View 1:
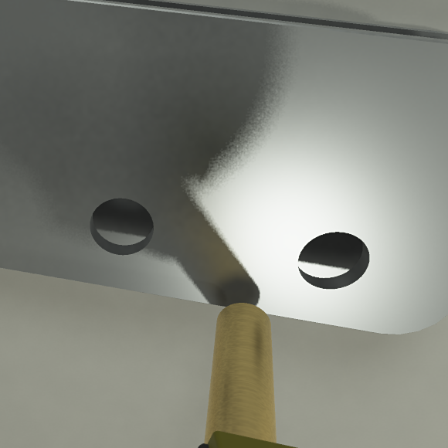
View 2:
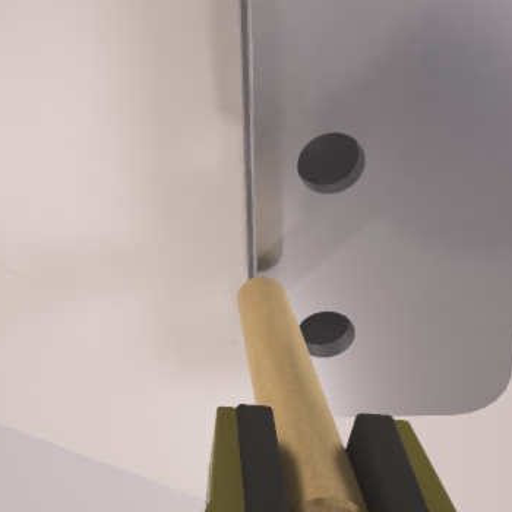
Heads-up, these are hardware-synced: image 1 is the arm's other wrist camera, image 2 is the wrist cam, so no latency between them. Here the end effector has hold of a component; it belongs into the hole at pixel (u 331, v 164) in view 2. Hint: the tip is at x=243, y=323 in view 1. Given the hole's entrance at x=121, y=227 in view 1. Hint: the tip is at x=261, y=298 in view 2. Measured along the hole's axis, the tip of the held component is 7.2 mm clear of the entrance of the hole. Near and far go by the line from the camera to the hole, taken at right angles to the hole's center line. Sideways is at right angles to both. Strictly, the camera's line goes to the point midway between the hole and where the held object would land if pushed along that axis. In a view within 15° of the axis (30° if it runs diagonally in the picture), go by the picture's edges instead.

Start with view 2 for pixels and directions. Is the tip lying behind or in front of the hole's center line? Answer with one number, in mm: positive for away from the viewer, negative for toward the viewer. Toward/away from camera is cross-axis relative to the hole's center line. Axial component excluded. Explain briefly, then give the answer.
View 2: tip at x=261, y=298, hole at x=331, y=164
View 1: tip at x=243, y=323, hole at x=121, y=227
Let g be the gap along the axis, d the offset away from view 2's camera, and s the offset to the right in view 2
s ≈ -32.3 mm
In view 2 it looks 23.0 mm out along the axis: 0.45 g + 0.87 d + 0.2 s = 23.0
In view 1 it looks 20.3 mm out along the axis: 0.47 g - 0.32 d - 0.82 s = 20.3
Solving: g = 7.3 mm, d = 30.1 mm
Answer: 30.1

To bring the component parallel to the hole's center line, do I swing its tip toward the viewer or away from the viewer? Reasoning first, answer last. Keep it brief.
Tip at x=261, y=298
50 mm back along its center line: x=294, y=418
If it were straight, that would be at x=294, y=442
The difference has a component of 21.8 px toward the viewer
At about 3.64 px/mm, that's 21.8 / 3.64 = 6.0 mm
Its back end leans asin(6.0 / 50) = 7° that way, so its tip points away from the viewer
Answer: Toward

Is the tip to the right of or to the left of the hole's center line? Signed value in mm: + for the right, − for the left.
-32.3

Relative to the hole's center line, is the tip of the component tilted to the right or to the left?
Left
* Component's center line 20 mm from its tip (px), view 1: x=242, y=369
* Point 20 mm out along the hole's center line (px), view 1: x=114, y=262
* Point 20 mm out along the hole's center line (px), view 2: x=352, y=194
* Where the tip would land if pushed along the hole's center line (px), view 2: x=258, y=284
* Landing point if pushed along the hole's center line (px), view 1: x=240, y=308

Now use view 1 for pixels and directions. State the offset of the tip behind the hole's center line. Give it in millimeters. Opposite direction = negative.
28.1

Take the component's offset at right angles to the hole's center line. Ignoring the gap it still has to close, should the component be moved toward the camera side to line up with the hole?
Yes

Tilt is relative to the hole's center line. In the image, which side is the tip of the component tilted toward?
Right
